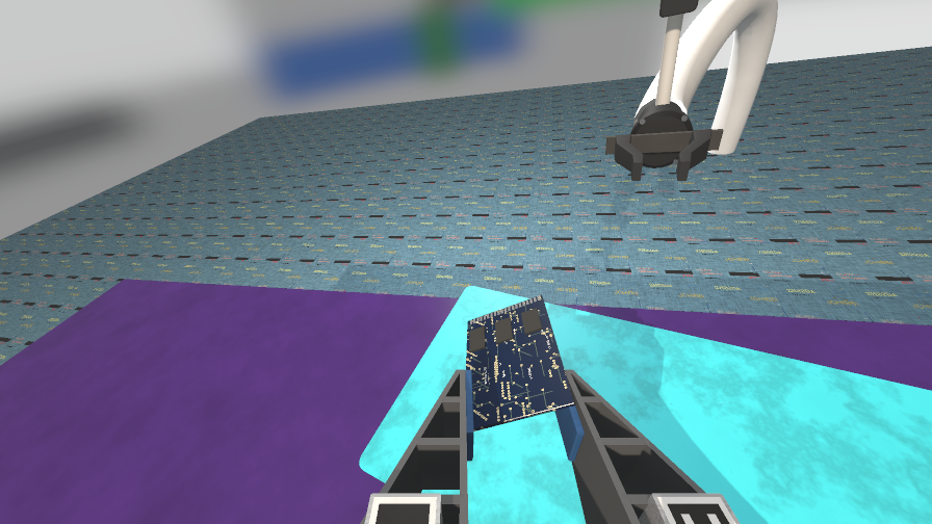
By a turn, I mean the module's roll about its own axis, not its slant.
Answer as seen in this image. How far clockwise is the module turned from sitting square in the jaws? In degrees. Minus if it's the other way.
-27
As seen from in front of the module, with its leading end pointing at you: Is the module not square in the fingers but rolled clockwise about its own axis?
yes
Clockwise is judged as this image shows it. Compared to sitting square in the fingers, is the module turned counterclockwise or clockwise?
counterclockwise
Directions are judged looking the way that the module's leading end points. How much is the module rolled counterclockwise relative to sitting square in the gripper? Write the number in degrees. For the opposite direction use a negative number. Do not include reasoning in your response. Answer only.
27
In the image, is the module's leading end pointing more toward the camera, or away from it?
away
